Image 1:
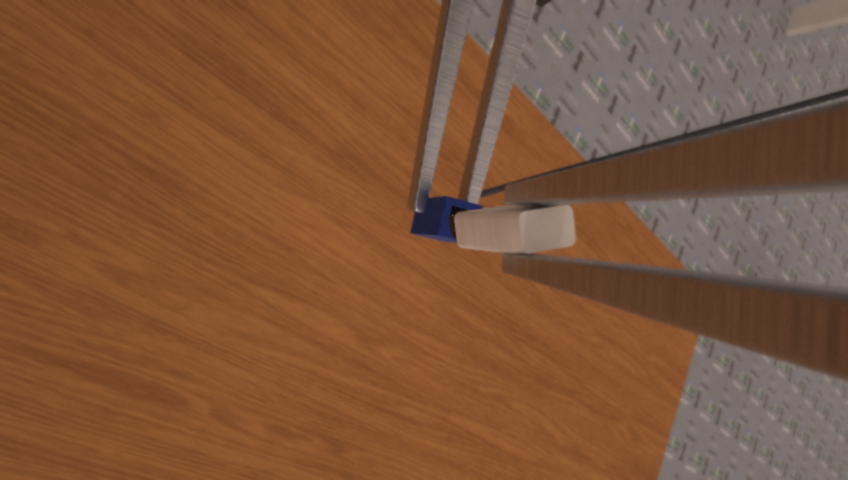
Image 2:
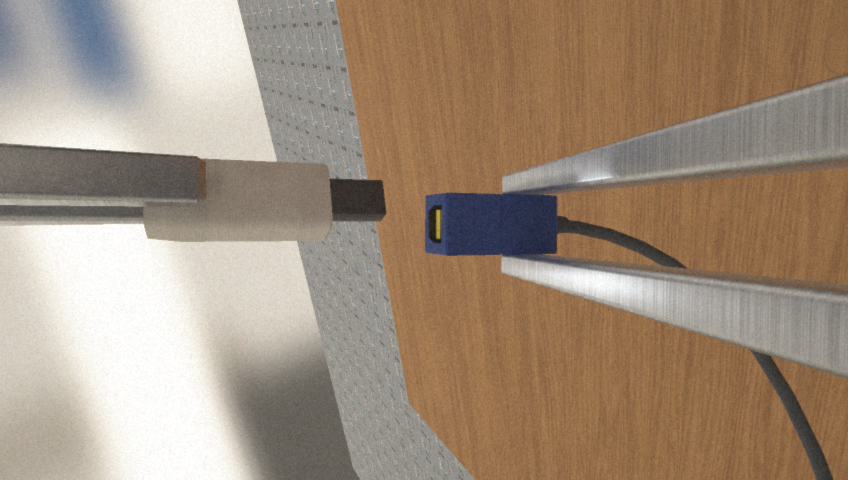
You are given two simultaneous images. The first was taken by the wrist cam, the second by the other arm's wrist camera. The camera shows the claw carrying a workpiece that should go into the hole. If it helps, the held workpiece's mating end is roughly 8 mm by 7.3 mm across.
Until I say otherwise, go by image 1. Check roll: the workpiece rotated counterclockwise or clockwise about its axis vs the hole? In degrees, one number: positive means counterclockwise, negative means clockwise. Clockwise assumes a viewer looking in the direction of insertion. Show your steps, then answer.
Across its tip, its midline runs from [460, 214] to [463, 238]
Matched to the hole, that would run from [464, 214] to [459, 238]
So it's rolled about 21° counterclockwise
So: +21
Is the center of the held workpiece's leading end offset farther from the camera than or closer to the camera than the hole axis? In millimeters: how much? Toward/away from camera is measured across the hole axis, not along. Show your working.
Image 1: tip at [461, 226], hole at [461, 220]
Image 2: tip at [380, 203], hole at [434, 224]
Let g be the gap along the axis, d the offset away from image 1's camera, and s the offset downward in image 1
s ≈ 1.9 mm
In image 1 it looks 0.2 mm out along the axis: 0.4 g + 0.92 d - 0.01 s = 0.2
In image 2 it looks 12.1 mm out along the axis: 0.93 g - 0.08 d + 0.37 s = 12.1
Solving: g = 11.8 mm, d = -4.9 mm
So: closer, 4.9 mm
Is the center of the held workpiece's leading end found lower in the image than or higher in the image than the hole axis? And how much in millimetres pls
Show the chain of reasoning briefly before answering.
Tip at [461, 226], hole at [461, 220]
Gap along the axis ≈ 11.9 mm
Pushed straight in, it lands at [446, 226]
Its miss has a component of 5.8 px down in the image
Scale that way ≈ 3.14 px/mm
Offset = 5.8 / 3.14 = 1.8 mm
So: lower, 1.8 mm
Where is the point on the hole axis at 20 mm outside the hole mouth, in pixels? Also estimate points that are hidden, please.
[489, 220]
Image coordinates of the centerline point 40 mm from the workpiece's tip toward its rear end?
[532, 228]
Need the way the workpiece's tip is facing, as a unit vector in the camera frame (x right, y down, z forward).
[-0.34, -0.03, 0.94]
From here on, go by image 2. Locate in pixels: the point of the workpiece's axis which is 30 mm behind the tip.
[238, 201]
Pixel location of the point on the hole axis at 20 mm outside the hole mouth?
[347, 223]
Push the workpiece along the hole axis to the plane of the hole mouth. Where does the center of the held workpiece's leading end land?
[430, 204]
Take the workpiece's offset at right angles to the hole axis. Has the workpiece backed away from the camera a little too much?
Yes
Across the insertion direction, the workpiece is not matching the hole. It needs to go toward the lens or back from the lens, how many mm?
Toward the lens, 3.0 mm.
